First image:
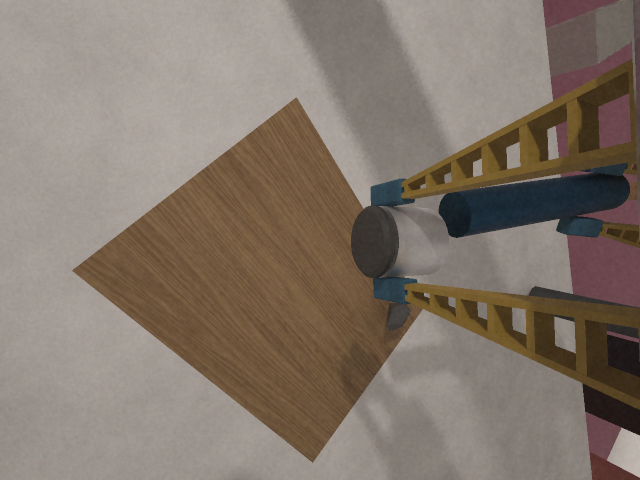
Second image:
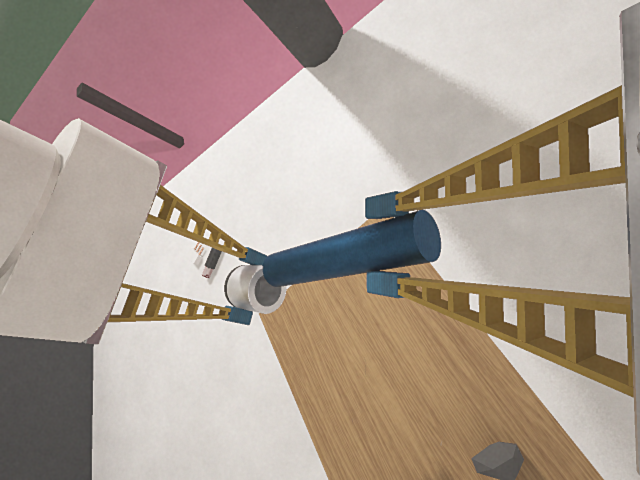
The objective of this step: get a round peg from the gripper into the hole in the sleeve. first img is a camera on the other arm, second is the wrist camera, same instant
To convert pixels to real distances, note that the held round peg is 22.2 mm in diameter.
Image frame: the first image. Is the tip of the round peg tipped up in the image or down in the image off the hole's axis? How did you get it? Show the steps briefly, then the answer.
Tip at (453,214)
50 mm back along its center line: (532,202)
If it were straight, that would be at (525,217)
The difference has a component of 14.7 px up in the image
At about 1.89 px/mm, that's 14.7 / 1.89 = 7.8 mm
Its tail end leans asin(7.8 / 50) = 9° that way, so its tip points down in the image
=> down
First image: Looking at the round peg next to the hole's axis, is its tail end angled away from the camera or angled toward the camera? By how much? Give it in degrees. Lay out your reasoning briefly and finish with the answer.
Tip at (453,214)
50 mm back along its center line: (532,202)
If it were straight, that would be at (525,217)
The difference has a component of 7.4 px toward the camera
At about 1.85 px/mm, that's 7.4 / 1.85 = 4.0 mm
Its tail end leans asin(4.0 / 50) = 5° that way, so its tip points away from the camera
=> 5° toward
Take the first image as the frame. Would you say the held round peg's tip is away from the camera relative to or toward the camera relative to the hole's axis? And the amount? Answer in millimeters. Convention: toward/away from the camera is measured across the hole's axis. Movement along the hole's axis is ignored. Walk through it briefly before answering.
The first image: tip at (453,214), hole at (424,241)
The second image: tip at (277,269), hole at (268,289)
Let g be the gap along the axis, d the offset away from the first image's camera, and s the offset downward in the first image
s ≈ -13.0 mm
In the first image it looks 13.3 mm out along the axis: 0.76 g - 0.65 d - 0.03 s = 13.3
In the second image it looks 3.4 mm out along the axis: 0.6 g + 0.8 d - 0.05 s = 3.4
Solving: g = 12.1 mm, d = -5.7 mm
=> 5.7 mm toward
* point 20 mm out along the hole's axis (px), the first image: (456,241)
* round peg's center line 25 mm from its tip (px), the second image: (301,264)
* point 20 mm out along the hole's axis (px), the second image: (287,292)
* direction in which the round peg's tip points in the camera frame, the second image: [-0.68, 0.20, 0.71]
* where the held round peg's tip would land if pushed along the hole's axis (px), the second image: (265,269)
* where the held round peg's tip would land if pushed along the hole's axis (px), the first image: (433,214)
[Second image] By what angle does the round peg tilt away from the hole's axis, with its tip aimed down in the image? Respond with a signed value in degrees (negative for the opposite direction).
9
